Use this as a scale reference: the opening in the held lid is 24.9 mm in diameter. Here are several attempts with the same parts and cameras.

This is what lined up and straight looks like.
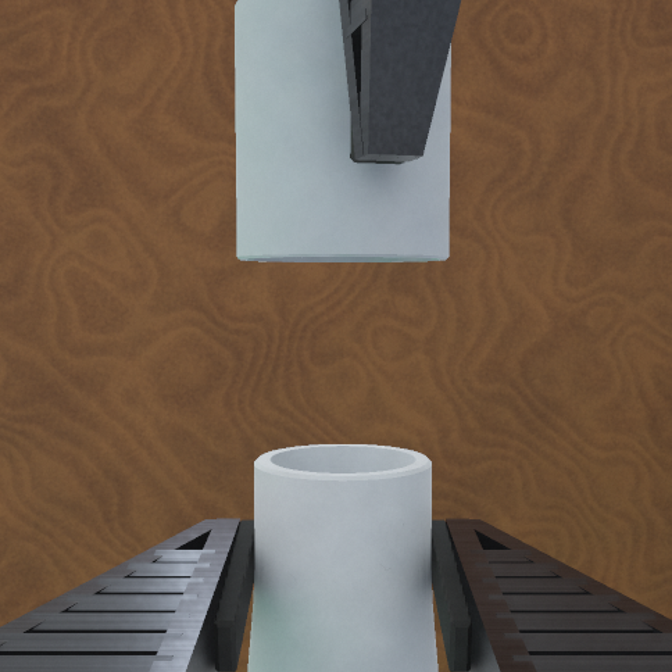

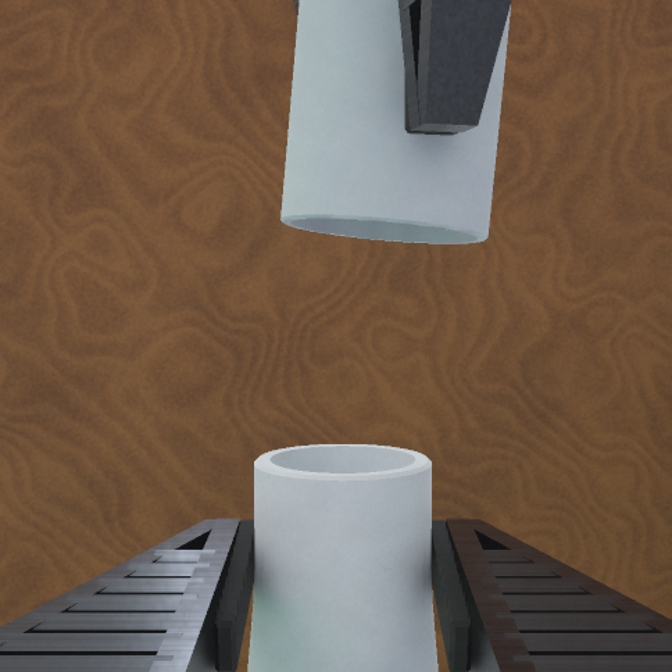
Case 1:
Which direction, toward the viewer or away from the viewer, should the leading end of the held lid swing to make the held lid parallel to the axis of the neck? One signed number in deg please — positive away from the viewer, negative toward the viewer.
2

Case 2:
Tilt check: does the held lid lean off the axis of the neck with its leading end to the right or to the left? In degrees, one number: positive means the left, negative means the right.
5

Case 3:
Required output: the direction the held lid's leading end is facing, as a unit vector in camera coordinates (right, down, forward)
[-0.09, 0.99, 0.06]

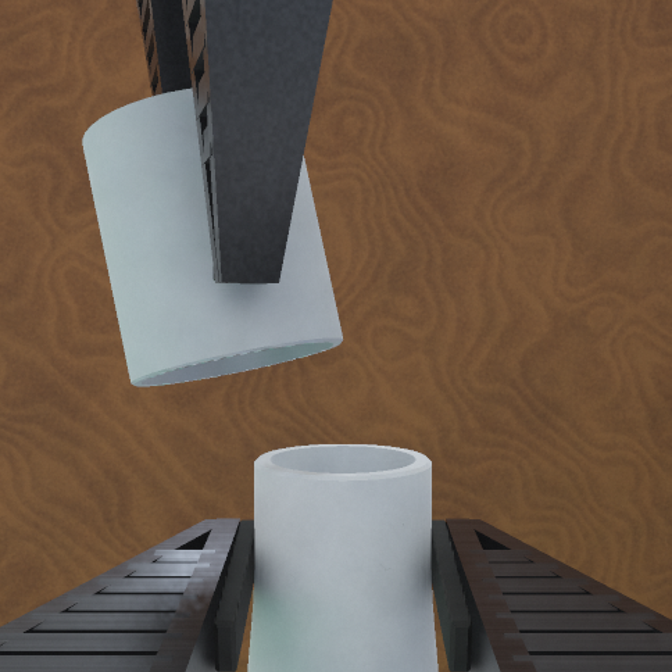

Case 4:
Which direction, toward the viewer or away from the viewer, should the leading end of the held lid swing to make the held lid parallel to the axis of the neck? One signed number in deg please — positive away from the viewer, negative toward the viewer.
9

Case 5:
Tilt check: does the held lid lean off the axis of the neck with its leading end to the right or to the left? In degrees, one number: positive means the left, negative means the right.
-12

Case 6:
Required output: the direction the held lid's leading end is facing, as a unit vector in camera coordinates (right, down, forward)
[0.21, 0.98, -0.05]

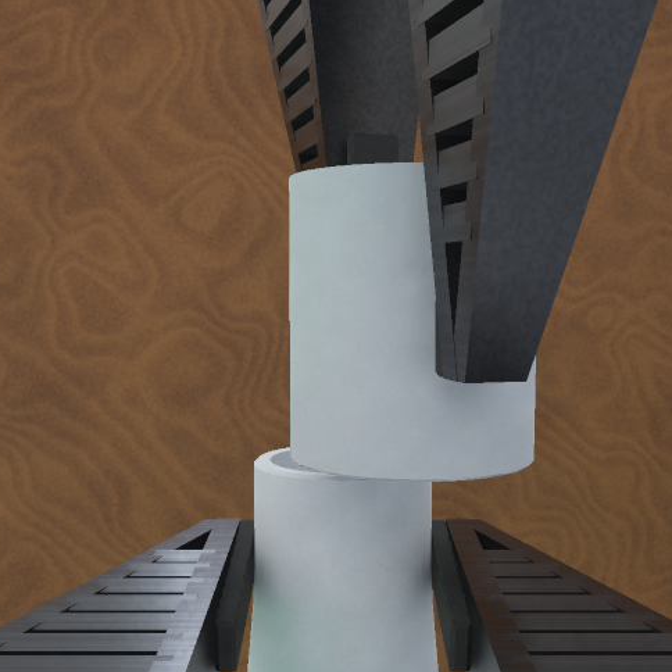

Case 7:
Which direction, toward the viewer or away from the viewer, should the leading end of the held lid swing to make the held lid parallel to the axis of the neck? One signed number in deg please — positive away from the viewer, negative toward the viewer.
0

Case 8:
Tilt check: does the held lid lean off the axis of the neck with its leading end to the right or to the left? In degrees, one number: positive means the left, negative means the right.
0

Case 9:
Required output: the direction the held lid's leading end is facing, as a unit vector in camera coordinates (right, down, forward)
[0.00, 1.00, 0.09]

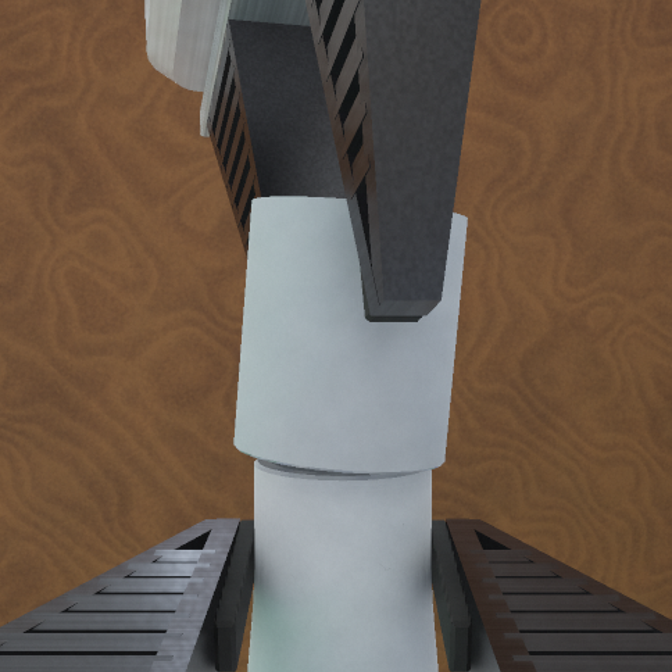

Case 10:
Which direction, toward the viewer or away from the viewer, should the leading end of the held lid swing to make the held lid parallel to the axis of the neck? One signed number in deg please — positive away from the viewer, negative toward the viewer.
0

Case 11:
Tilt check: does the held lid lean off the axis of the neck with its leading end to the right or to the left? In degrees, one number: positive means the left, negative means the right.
5

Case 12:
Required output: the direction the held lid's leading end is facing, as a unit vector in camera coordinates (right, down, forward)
[-0.08, 0.99, 0.09]

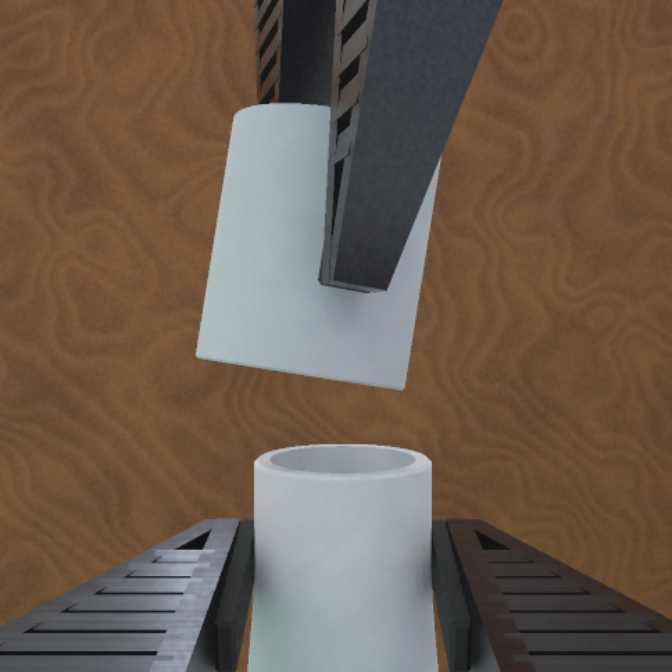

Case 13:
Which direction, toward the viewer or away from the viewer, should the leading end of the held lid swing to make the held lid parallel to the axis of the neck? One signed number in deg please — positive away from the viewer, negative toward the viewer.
5

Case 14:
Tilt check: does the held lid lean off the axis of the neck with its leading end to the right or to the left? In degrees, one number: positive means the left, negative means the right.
9

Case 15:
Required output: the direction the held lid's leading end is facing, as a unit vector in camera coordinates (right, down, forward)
[-0.16, 0.99, -0.01]

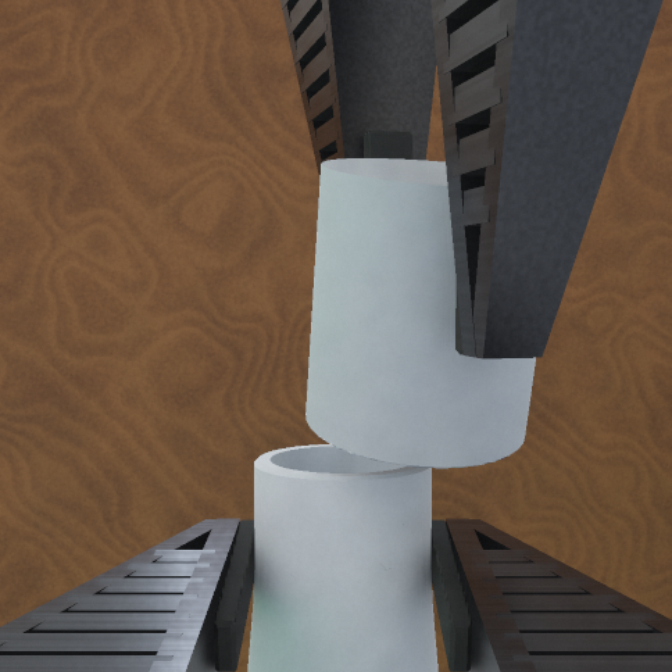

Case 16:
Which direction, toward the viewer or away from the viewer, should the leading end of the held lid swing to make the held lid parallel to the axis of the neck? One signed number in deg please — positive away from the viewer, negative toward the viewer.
-13

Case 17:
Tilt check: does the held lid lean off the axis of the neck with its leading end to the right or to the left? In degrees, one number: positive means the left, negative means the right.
4

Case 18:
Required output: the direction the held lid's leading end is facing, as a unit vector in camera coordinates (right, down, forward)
[-0.07, 0.95, 0.31]

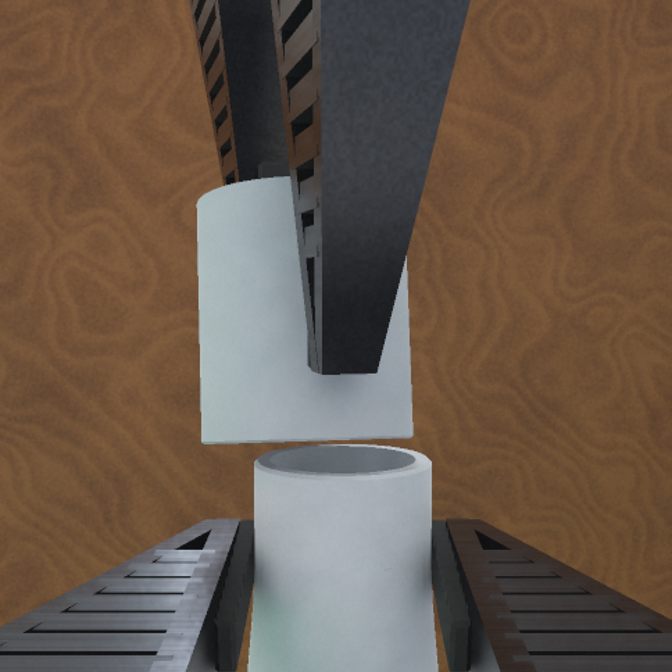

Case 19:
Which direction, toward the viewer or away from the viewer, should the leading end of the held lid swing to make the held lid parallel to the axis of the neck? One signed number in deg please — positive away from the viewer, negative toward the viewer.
9

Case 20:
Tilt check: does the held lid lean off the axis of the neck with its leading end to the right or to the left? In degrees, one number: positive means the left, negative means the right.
-2

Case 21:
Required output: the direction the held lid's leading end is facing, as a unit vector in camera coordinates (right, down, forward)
[0.03, 1.00, -0.07]
